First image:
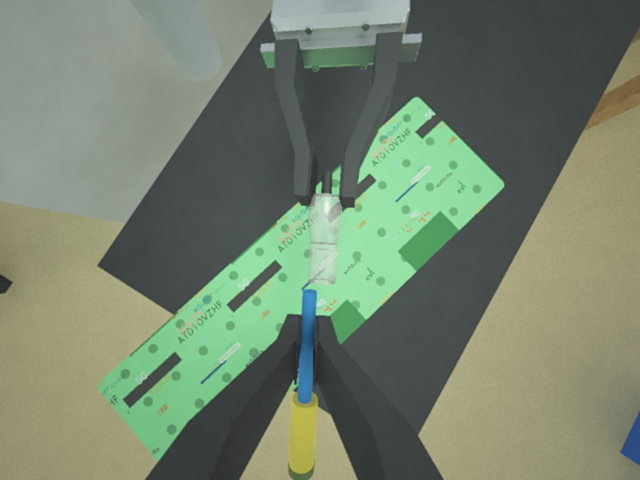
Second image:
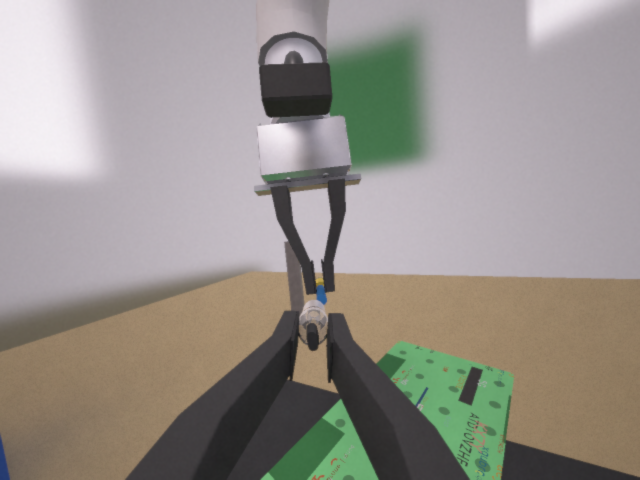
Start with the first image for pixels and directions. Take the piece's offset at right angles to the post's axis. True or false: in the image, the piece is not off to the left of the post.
True

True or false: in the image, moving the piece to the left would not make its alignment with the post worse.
True

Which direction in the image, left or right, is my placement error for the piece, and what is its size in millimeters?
Right, 6.7 mm

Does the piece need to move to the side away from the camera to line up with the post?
No
